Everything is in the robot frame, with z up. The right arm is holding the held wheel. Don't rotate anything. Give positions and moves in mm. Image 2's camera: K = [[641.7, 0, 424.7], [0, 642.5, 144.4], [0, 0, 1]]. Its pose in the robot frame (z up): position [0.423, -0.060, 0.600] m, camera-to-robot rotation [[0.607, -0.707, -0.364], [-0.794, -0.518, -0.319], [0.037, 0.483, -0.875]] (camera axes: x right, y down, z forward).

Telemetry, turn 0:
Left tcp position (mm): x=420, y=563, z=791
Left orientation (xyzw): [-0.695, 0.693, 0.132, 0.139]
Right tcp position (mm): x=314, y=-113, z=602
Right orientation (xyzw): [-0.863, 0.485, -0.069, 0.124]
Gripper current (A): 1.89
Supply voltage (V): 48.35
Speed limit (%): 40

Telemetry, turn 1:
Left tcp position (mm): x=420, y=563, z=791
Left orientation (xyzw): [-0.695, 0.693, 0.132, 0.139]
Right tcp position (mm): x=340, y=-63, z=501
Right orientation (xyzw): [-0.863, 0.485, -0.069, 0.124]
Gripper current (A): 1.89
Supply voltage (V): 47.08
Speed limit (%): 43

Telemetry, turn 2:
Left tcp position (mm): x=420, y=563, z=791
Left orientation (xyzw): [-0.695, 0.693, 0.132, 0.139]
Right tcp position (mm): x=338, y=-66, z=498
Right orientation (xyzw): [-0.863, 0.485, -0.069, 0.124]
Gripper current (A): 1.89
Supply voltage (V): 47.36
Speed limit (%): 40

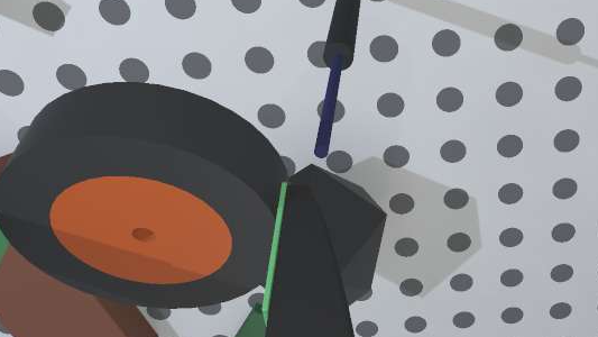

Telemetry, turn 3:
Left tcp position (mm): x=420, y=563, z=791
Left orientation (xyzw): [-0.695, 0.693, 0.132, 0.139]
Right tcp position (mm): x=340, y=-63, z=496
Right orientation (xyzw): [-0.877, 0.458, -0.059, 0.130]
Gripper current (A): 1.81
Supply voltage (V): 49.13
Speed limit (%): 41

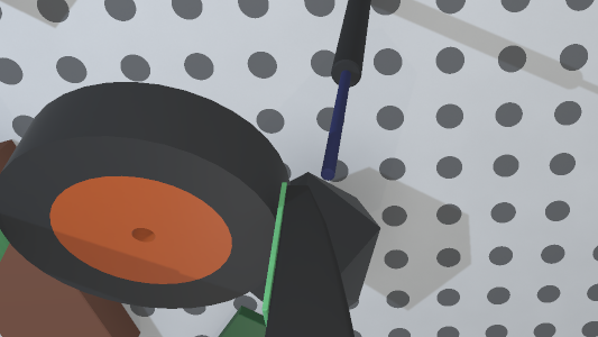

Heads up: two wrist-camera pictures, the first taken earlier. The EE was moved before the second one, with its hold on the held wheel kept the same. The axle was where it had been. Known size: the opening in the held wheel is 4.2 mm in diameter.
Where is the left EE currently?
x=420, y=563, z=791
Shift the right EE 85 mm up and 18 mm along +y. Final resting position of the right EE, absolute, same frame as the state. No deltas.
x=340, y=-45, z=581
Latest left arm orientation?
[-0.695, 0.693, 0.132, 0.139]
